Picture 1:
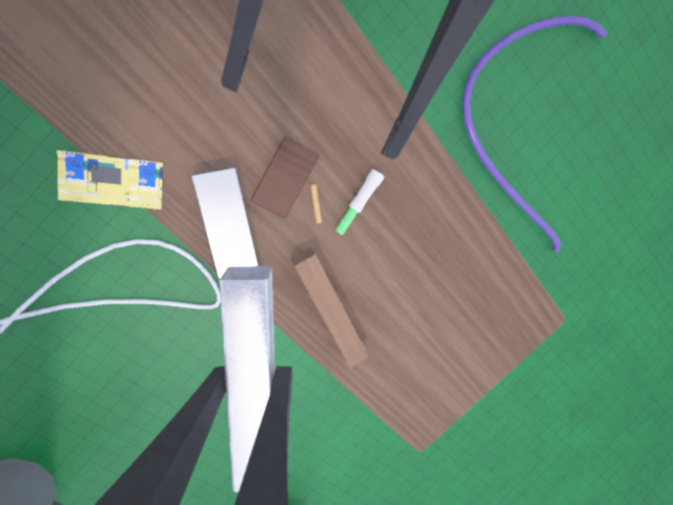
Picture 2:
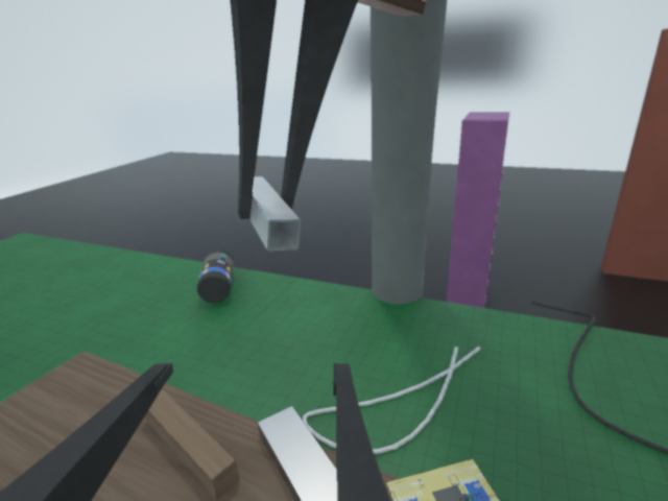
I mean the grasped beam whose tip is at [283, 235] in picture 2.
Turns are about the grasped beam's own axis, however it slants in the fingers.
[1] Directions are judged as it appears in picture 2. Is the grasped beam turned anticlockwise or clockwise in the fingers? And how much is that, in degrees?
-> 4 degrees anticlockwise

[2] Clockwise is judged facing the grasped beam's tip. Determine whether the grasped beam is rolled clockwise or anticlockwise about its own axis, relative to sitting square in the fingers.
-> Anticlockwise

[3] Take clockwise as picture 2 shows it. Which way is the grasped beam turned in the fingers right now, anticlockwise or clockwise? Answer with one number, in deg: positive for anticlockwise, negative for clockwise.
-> 4
